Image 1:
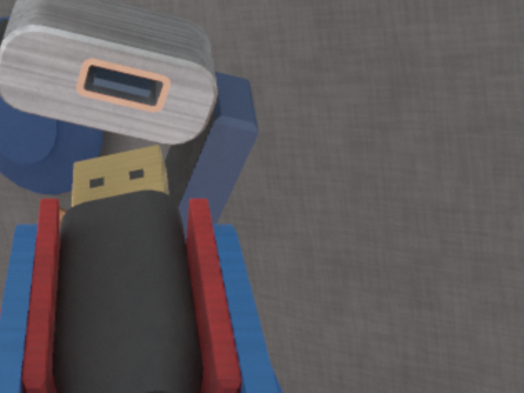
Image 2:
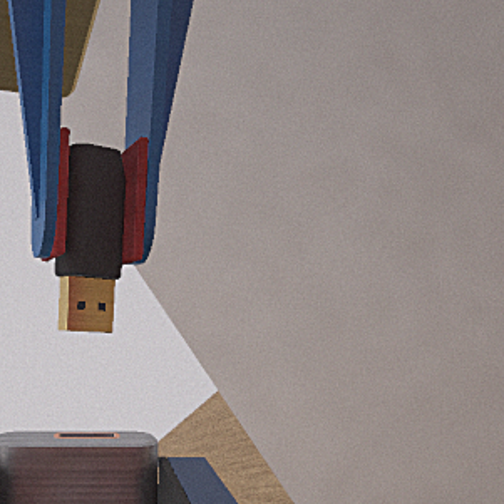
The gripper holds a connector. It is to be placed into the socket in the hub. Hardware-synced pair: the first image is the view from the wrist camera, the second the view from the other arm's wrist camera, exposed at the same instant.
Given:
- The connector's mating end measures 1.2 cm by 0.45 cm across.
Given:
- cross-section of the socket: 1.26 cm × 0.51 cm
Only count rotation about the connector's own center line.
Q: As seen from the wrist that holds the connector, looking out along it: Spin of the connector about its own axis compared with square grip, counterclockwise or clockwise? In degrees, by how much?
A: 14.7 degrees counterclockwise
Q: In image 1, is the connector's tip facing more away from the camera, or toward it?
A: Away
